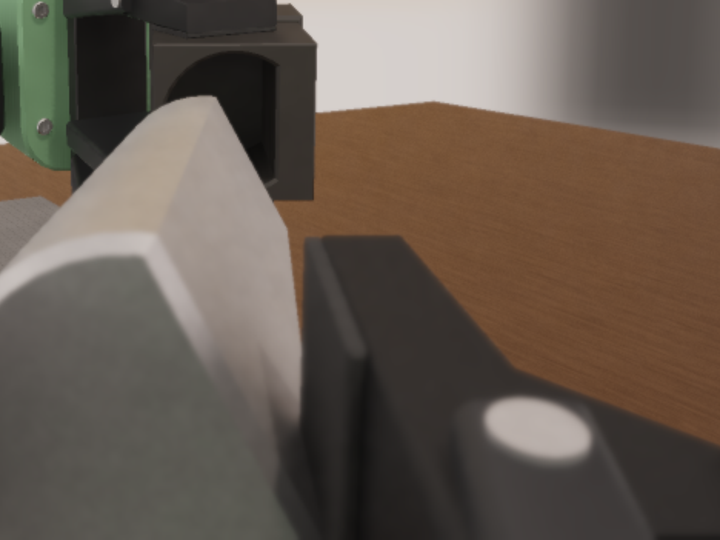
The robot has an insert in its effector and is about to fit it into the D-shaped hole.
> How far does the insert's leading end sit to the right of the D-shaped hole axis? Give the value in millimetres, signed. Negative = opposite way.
-8
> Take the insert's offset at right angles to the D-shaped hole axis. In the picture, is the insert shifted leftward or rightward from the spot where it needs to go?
It's shifted leftward.
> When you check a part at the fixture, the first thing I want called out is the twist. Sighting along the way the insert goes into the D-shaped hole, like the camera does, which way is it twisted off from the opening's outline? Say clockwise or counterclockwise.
counterclockwise
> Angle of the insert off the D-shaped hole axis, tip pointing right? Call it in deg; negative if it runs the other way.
5.2
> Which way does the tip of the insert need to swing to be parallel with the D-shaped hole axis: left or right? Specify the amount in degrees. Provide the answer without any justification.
5.2° left
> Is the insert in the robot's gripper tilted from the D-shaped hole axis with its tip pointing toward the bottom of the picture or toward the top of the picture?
down
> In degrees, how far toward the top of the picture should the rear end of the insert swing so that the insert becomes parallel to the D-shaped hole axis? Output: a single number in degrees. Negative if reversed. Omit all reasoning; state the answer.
-6.0
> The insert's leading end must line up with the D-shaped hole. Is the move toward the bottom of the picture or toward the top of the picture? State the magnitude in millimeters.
2 mm down
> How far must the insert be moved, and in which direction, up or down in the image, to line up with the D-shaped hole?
2 mm down
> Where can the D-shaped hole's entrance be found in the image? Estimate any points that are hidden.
(234, 124)
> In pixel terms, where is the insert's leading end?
(205, 185)
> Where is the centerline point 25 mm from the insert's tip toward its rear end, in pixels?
(195, 220)
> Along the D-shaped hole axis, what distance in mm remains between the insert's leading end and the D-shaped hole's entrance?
Can't tell exactly when looking along the axis: roughly 46 to 68 mm. A look from the side would settle it.
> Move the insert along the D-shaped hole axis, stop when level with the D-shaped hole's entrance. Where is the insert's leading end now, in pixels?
(197, 113)
